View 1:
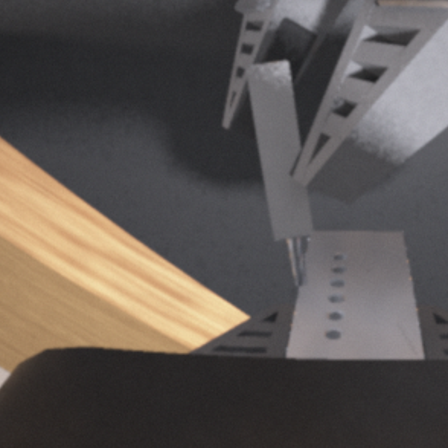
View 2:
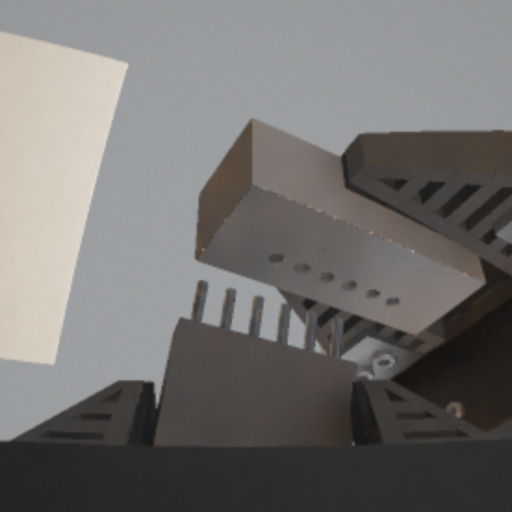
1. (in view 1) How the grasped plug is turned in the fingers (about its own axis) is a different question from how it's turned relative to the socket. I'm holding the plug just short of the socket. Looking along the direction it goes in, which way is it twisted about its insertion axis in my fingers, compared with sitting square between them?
Clockwise
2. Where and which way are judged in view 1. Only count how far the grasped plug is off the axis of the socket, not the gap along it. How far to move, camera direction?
9.4 mm toward the camera.
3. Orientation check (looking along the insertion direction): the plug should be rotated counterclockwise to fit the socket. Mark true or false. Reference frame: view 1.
False
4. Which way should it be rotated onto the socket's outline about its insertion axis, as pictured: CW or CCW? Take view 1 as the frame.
CW
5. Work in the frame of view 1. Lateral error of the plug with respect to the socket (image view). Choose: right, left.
Left
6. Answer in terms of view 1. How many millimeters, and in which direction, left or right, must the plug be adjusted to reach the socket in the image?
7.4 mm, right
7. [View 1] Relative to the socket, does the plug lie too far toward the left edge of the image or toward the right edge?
It lies too far toward the left edge.
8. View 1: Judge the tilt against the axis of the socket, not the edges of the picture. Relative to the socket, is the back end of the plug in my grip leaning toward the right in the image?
No
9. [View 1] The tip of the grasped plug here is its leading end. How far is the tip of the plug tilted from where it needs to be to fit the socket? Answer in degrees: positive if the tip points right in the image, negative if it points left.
+6°
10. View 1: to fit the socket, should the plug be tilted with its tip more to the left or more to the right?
left
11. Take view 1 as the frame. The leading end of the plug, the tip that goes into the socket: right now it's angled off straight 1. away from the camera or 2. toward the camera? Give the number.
2
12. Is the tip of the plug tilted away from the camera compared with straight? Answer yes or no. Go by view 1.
no
